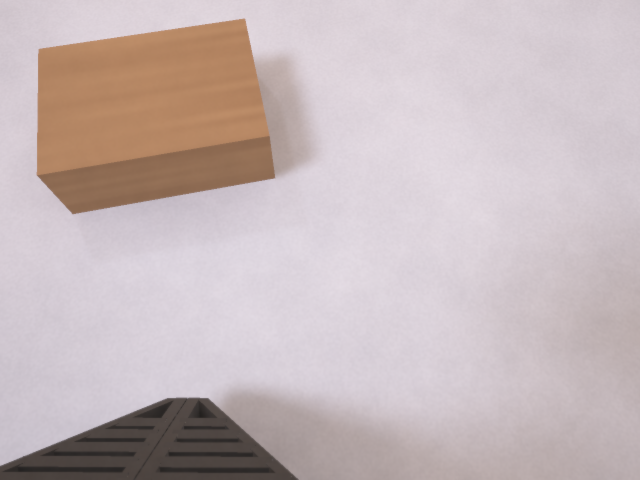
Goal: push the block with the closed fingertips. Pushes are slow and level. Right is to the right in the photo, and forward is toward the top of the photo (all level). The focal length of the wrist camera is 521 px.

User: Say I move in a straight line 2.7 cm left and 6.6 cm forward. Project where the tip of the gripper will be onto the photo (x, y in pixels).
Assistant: [103, 117]

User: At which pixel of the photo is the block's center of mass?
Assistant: [159, 115]

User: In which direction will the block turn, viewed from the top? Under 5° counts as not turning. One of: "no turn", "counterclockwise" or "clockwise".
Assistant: clockwise
